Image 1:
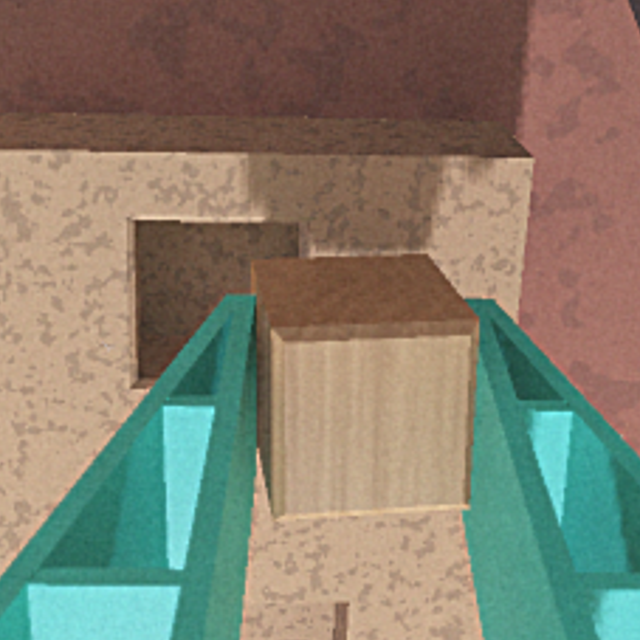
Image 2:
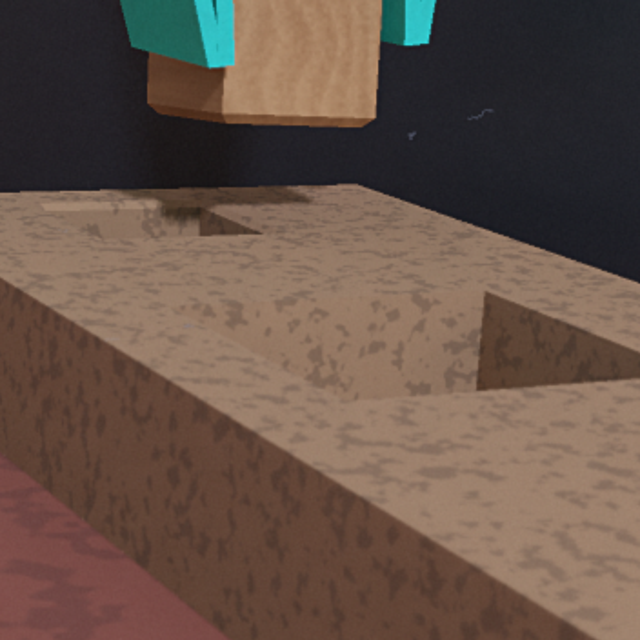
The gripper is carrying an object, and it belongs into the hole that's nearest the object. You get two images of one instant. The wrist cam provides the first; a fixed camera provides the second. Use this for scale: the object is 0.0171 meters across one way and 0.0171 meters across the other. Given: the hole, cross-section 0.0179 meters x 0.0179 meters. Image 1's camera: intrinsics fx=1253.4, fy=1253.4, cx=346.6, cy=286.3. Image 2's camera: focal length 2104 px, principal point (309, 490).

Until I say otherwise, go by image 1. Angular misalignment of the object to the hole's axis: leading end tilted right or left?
left
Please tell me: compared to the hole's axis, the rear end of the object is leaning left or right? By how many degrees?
3 degrees right
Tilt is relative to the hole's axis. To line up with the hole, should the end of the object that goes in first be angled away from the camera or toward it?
toward
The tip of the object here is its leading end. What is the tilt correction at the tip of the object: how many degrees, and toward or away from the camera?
4° toward the camera
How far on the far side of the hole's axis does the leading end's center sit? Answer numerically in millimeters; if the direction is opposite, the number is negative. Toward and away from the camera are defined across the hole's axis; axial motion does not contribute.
2
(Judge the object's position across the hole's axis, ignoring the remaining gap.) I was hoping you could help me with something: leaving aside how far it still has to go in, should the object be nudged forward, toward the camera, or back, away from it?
forward
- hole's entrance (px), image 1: (221, 304)
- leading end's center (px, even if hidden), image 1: (337, 337)
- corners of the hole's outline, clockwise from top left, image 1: (133, 222), (310, 223), (304, 381), (136, 382)
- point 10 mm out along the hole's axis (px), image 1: (224, 343)
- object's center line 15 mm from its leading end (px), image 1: (363, 394)
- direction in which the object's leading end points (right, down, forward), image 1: [-0.16, -0.29, 0.94]
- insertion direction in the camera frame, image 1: [-0.12, -0.37, 0.92]
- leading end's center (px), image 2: (258, 120)
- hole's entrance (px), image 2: (156, 218)
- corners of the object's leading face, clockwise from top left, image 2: (159, 113), (288, 118), (360, 127), (226, 123)
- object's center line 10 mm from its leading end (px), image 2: (263, 19)
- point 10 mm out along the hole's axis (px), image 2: (160, 117)
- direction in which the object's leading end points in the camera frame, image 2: [-0.06, 0.98, 0.21]
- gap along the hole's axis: 10 mm
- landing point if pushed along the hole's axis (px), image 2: (253, 214)
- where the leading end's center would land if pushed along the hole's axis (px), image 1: (327, 300)
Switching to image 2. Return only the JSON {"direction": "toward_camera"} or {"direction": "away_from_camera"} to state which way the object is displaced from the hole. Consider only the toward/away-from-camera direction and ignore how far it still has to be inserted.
{"direction": "away_from_camera"}
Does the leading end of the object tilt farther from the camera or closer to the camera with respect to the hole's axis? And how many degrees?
5 degrees closer
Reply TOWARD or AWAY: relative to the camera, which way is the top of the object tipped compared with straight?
AWAY
